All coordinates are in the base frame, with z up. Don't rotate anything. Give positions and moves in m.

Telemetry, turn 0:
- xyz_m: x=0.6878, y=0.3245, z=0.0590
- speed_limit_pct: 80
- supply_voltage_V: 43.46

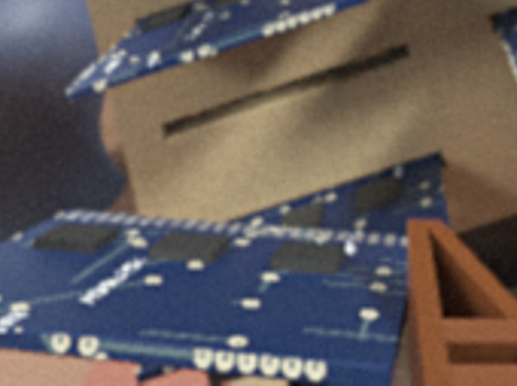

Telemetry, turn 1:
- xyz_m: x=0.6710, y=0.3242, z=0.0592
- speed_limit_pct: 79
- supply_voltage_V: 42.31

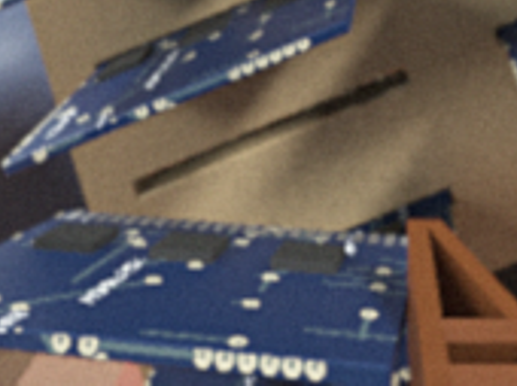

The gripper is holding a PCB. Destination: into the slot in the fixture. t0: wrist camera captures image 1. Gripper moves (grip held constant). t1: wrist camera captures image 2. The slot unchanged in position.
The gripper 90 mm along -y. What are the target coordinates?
x=0.6710, y=0.2342, z=0.0592
